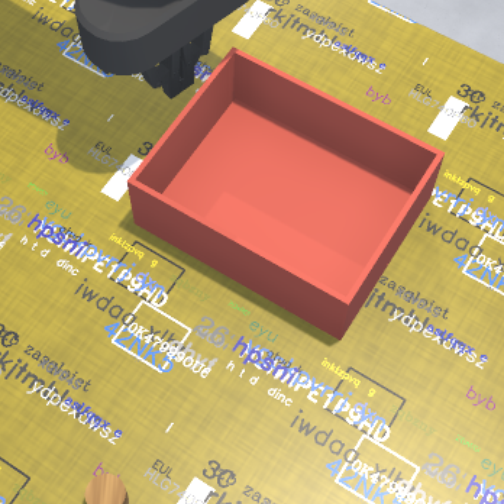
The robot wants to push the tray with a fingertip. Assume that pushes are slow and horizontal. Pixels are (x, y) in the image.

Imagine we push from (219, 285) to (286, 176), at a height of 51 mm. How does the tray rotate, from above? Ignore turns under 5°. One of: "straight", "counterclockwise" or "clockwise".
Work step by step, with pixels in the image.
In the image, it goes mostly up.
The center of mass is at (284, 195). Projected to the push's height, it's at (286, 173).
The push's line passes through the center of mass.
Pushing up, through the center of mass, slides it with almost no turn.
Answer: straight
